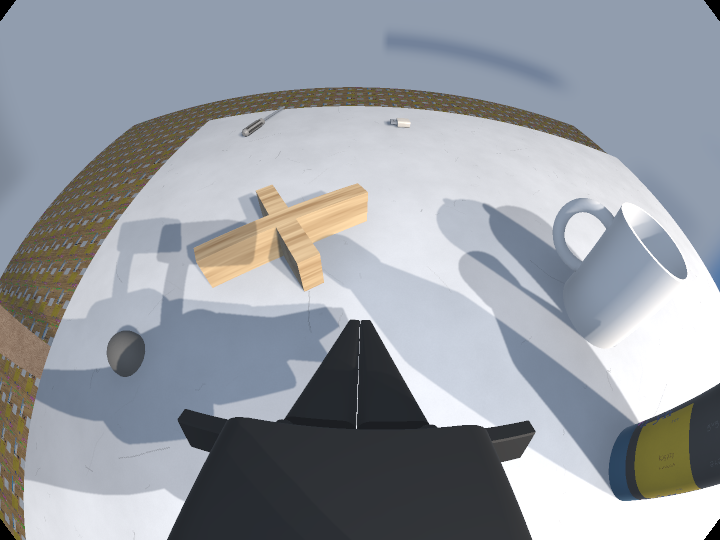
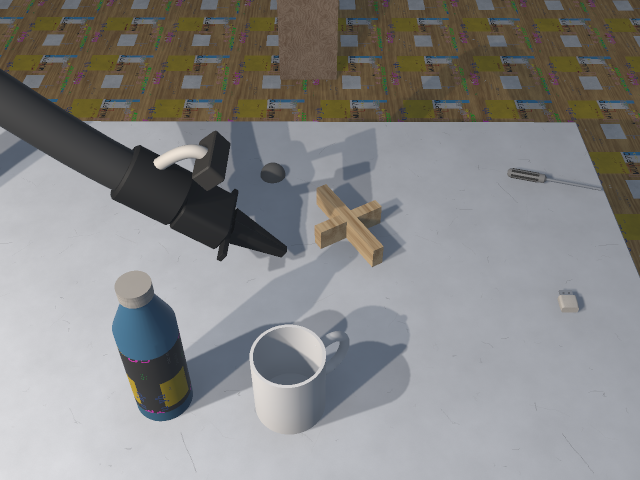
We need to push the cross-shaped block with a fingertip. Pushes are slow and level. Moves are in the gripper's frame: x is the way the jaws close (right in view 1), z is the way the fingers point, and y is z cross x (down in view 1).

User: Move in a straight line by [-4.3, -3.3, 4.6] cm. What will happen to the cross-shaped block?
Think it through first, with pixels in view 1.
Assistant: The push goes from [359, 328] to [295, 244].
In view 1, it goes mostly up.
The center of mass is at [285, 231]. Projected to the push's height, it's at [284, 227].
The push's line passes through the center of mass.
Pushing up, through the center of mass, slides it with almost no turn.
Answer: It slides along with almost no turn.

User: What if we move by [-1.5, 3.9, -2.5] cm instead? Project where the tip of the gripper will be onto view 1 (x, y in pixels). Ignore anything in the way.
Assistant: [325, 417]

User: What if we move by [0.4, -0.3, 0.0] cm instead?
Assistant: [367, 324]

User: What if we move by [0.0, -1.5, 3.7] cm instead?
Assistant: [361, 277]

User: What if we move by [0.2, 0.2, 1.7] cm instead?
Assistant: [363, 317]
